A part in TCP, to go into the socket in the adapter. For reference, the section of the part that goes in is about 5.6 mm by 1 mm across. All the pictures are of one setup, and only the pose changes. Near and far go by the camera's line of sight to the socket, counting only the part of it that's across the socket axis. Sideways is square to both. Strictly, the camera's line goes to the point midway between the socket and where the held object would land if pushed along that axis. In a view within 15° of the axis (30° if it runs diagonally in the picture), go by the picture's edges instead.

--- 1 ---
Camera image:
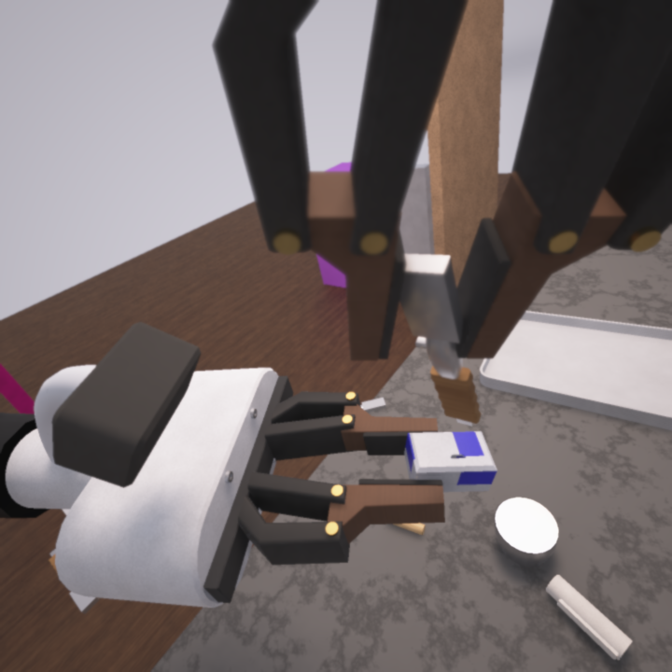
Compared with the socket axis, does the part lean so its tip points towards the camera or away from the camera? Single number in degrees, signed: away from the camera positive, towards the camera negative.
+23

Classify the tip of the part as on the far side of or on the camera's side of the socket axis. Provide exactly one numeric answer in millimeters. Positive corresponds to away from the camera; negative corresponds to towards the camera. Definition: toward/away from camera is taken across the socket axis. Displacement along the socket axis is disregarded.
+1.6

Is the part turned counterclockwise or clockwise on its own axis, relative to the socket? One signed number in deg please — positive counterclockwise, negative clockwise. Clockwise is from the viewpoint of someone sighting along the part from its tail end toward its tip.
-30
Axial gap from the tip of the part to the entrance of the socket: 18.2 mm

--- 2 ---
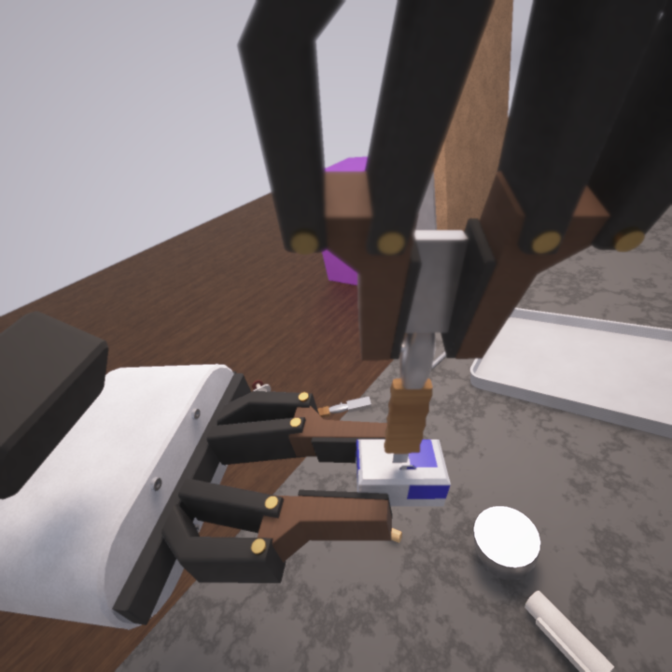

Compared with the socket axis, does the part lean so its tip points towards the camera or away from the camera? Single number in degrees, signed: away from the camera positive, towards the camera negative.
0

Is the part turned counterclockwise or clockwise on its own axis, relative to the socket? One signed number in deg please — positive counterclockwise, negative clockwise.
+1
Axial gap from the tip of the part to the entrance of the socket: 2.2 mm

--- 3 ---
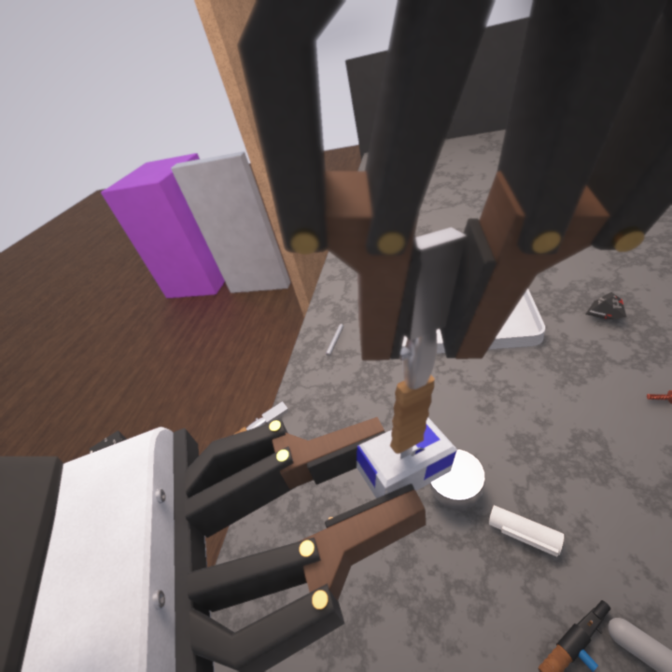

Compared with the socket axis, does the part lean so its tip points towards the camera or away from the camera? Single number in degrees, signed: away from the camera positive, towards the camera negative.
+2

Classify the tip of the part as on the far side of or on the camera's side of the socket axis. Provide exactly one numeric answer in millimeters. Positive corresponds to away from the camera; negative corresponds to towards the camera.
-3.4

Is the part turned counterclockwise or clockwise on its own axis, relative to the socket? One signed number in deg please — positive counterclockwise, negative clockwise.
+1
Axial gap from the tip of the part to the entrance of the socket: 0.2 mm

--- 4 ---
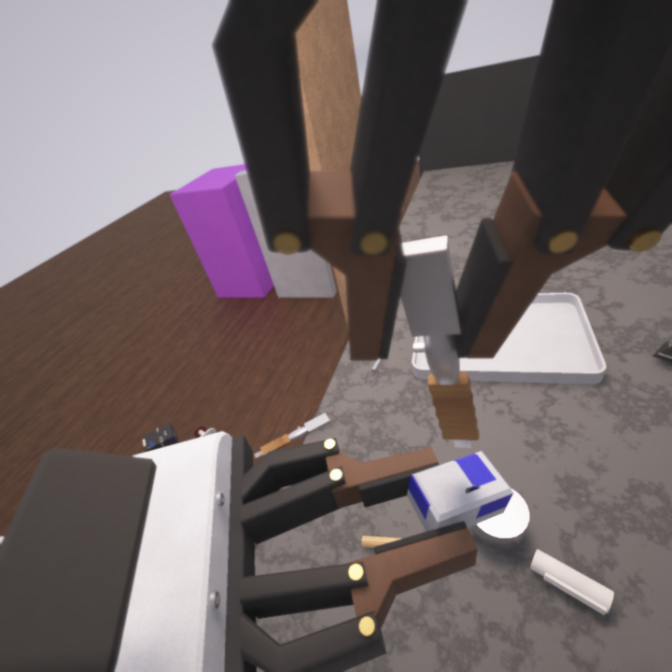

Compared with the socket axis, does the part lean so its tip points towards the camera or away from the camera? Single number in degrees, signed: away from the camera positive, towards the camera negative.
+14

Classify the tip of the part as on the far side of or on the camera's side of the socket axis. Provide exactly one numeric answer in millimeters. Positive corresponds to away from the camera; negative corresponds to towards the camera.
+5.9

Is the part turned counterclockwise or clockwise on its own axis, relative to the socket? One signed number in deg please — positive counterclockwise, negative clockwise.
-35
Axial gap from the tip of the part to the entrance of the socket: 13.2 mm

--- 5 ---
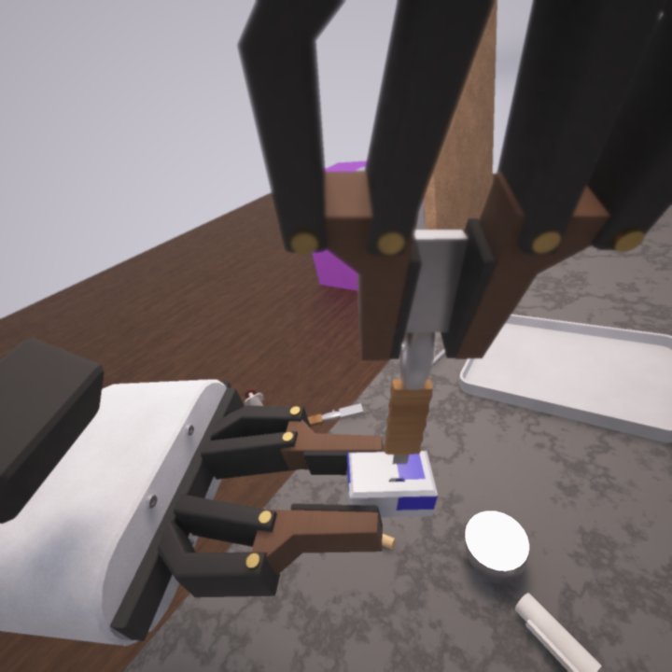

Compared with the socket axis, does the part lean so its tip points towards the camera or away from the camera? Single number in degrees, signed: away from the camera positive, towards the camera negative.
0

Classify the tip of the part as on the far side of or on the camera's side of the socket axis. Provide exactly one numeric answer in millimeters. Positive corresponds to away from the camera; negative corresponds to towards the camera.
0.0

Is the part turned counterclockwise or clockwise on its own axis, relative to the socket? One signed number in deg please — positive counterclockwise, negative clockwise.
0
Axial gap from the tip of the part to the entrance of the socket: 10.4 mm

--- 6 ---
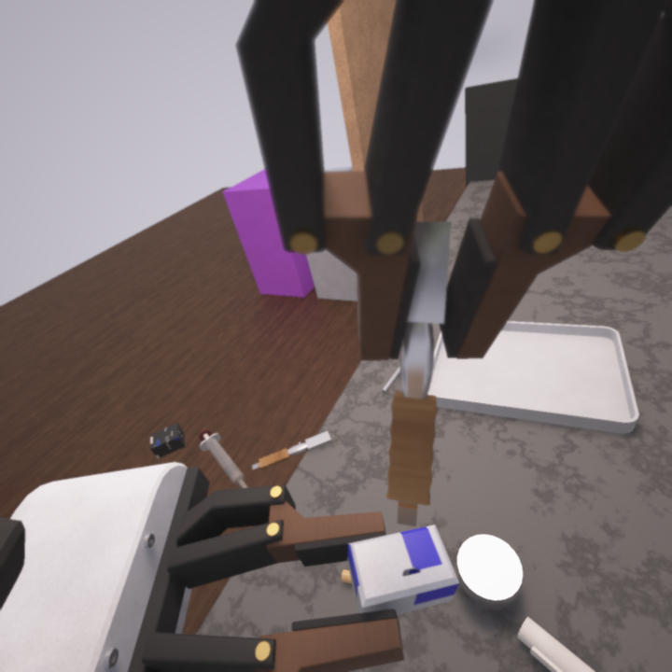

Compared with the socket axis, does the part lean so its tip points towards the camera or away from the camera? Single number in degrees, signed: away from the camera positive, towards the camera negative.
-26

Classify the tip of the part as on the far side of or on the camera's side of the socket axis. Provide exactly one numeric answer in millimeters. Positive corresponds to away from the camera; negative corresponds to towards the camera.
+1.5

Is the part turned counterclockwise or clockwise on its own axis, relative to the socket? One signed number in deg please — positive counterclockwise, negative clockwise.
-26
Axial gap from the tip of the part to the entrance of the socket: 24.5 mm
